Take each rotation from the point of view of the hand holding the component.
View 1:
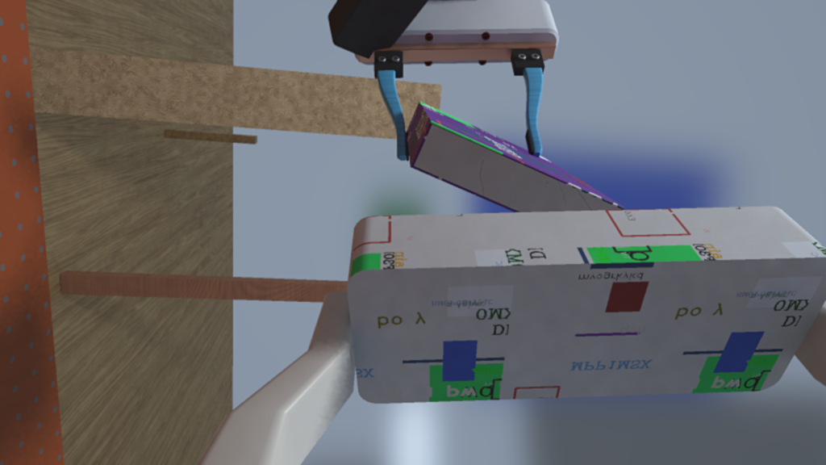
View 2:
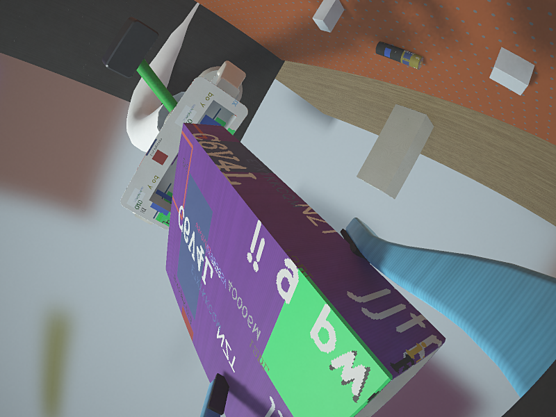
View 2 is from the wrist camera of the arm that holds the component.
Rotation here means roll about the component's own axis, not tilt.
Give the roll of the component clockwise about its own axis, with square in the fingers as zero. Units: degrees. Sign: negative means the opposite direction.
-25

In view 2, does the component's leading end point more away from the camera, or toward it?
Away

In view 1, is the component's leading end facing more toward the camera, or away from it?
Toward
